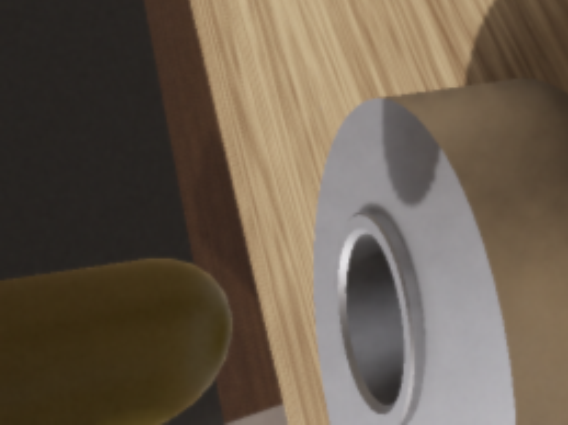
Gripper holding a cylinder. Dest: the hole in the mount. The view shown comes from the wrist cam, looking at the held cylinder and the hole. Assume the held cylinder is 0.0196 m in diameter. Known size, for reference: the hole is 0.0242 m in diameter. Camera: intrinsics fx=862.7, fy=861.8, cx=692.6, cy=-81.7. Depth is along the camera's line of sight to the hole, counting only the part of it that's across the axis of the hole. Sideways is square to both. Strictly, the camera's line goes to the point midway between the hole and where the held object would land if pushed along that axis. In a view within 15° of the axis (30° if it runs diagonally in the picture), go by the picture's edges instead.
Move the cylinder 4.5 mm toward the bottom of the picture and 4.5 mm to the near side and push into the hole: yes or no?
No. That move goes the wrong way. Tilt the cylinder's tail end 4° toward the bottom of the picture and 2° to the far side, pivoting on its tip. Move the cylinder 4.5 mm toward the bottom of the picture and 4.5 mm to the far side. Then slide it straight in.
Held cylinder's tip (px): (228, 325)
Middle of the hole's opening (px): (368, 319)
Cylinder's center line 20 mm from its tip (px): (38, 363)
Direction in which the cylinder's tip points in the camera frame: [0.75, 0.09, 0.66]
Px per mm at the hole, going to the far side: 2.4
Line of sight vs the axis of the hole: 71°
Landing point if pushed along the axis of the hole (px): (374, 284)
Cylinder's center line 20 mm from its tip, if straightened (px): (37, 378)
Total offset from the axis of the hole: 6.3 mm
